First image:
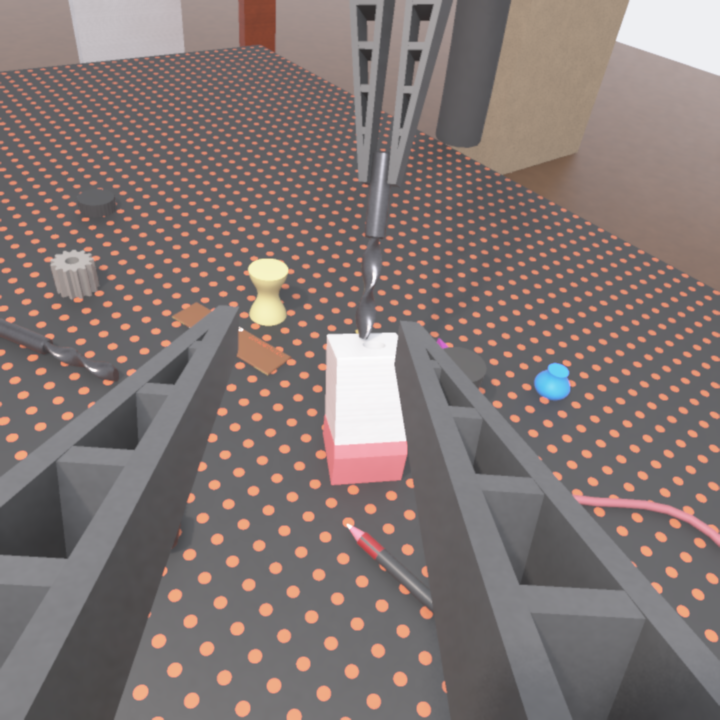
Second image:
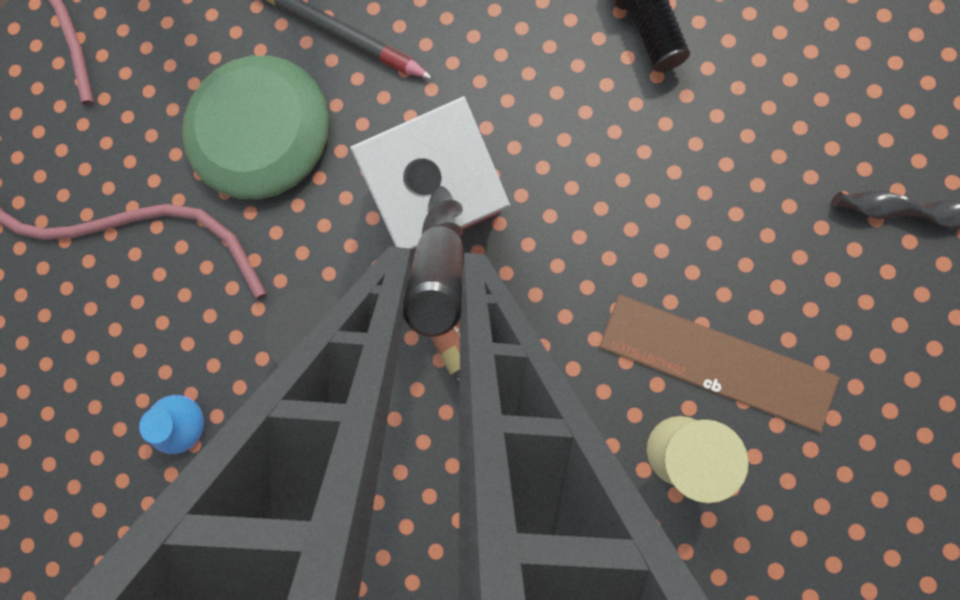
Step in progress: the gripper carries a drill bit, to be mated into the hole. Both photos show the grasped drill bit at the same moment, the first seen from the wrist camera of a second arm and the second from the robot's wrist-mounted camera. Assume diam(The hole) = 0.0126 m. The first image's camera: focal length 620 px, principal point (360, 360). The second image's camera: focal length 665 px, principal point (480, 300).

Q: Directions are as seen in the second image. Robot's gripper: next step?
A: Swing the drill bit's back end 10 degrees up in the image, pivoting on its leading end. Move the drill bit 7.6 mm left and 7.6 mm up in the image. Then guide it straight in.
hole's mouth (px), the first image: (374, 345)
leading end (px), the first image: (363, 337)
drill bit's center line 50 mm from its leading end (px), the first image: (373, 245)
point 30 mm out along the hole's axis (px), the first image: (376, 290)
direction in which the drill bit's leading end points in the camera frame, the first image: [-0.11, 0.97, 0.21]
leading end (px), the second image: (446, 201)
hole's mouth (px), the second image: (422, 177)
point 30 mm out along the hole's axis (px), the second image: (419, 178)
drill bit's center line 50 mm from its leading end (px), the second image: (440, 242)
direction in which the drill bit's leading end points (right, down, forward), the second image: [-0.02, -0.35, 0.94]
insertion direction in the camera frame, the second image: [-0.06, -0.18, 0.98]
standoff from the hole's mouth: 1.0 mm
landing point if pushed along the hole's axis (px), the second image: (446, 201)
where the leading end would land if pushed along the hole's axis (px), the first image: (363, 339)

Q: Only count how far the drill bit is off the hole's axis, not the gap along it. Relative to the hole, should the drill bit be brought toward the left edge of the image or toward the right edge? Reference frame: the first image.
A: It should be brought toward the right edge.

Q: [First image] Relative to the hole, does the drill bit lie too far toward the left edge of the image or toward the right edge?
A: It lies too far toward the left edge.
